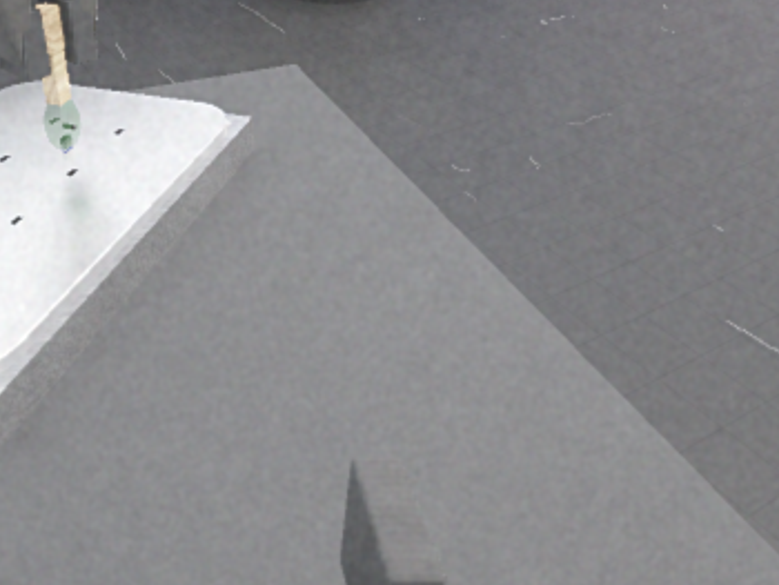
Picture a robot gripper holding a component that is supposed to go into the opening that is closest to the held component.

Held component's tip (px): (68, 158)
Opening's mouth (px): (71, 172)
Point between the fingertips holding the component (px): (49, 63)
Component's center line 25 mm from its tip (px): (57, 90)
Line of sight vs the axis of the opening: 60°
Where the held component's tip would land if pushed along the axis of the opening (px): (70, 168)
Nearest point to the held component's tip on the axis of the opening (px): (69, 161)
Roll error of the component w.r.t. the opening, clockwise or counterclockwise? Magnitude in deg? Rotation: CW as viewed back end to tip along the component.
Can't tell exactly from this view: somewhere between 52° clockwise and 27° counterclockwise. I'd look again from closer, or from another side.
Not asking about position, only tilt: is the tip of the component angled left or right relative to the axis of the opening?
Left
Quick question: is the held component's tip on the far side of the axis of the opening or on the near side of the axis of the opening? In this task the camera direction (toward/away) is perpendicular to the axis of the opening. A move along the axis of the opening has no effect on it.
Far side
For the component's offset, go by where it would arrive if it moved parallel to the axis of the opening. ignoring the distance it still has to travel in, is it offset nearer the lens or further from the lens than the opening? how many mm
further from the lens, 2.7 mm
